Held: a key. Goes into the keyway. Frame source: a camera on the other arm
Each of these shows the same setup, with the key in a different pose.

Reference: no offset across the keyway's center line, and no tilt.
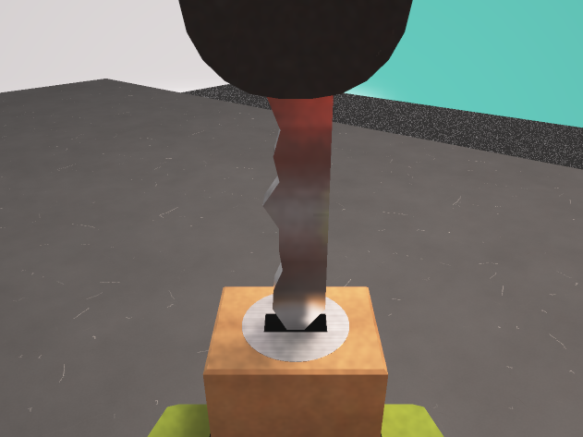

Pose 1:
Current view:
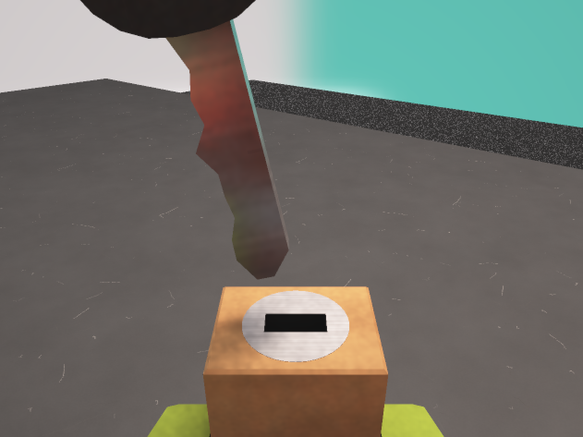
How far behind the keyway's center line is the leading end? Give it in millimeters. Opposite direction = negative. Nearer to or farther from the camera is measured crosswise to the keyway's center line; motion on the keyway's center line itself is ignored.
2.3

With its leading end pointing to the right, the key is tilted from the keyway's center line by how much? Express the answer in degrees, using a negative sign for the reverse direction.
12

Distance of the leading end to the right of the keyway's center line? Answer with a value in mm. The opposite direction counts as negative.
-3.3

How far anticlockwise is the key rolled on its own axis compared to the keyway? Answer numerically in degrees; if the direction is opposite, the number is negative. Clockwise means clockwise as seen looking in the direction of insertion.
1

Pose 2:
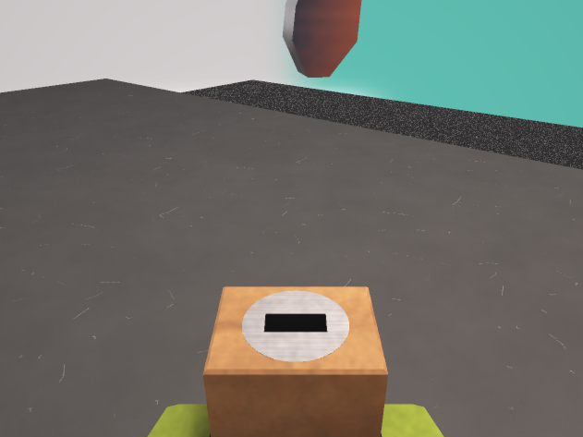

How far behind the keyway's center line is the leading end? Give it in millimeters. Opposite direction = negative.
0.1

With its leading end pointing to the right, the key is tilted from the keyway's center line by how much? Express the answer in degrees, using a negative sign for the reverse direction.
-3

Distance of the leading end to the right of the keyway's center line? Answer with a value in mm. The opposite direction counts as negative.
1.6

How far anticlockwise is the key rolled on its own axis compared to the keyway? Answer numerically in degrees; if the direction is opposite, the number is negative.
18

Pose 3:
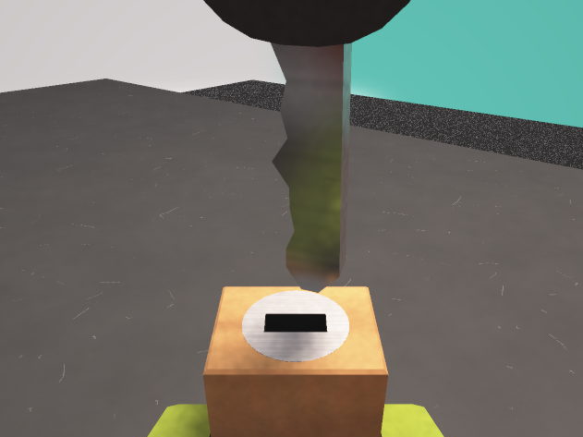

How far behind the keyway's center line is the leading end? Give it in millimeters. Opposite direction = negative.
0.2

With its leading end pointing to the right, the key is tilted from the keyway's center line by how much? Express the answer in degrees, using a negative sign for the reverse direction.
2

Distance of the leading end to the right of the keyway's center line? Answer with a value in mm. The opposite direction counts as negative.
2.0

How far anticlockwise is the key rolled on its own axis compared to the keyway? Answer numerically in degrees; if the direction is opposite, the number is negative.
-19

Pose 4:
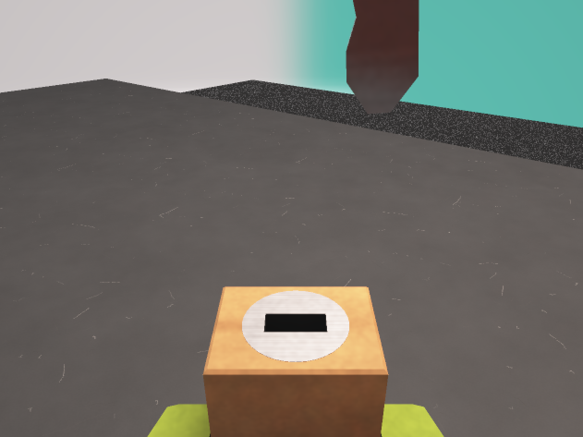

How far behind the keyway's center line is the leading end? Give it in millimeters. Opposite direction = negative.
-0.5

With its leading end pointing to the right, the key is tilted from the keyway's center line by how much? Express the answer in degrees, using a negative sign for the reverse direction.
8

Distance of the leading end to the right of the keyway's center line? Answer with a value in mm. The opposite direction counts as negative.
7.6

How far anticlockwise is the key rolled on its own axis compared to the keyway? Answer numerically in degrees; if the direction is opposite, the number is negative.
-10

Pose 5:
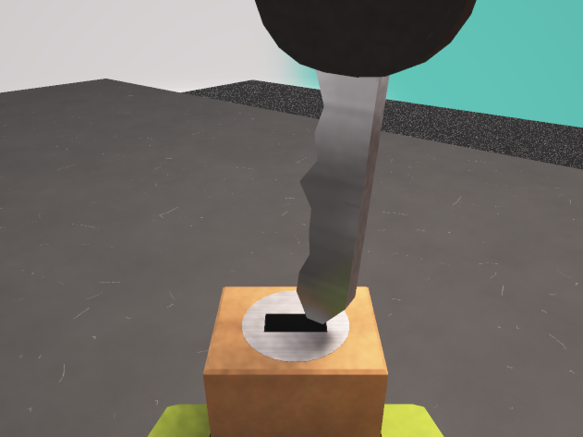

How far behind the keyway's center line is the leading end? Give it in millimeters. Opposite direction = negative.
-1.1

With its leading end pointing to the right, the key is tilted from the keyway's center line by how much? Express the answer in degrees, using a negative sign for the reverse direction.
-4

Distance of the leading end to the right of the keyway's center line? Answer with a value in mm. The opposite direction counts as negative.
2.8

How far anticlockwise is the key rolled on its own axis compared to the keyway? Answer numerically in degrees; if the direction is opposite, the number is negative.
-29

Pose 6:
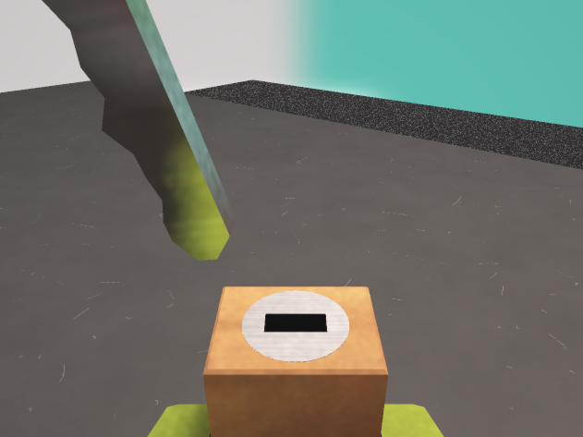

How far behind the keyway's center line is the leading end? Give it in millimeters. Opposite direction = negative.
-1.3

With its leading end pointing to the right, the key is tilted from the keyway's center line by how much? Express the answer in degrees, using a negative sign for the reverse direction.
14

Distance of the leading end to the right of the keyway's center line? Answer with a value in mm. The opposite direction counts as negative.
-8.9

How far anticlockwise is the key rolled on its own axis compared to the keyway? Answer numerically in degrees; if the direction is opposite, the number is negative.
-7

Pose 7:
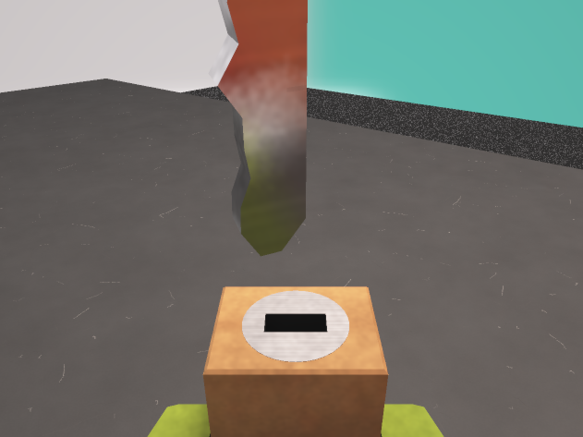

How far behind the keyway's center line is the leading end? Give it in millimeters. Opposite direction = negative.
-6.0

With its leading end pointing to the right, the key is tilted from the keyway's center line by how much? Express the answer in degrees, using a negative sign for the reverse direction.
1

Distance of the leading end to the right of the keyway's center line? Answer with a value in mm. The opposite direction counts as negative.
-2.9

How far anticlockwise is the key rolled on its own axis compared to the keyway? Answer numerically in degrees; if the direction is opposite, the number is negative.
22
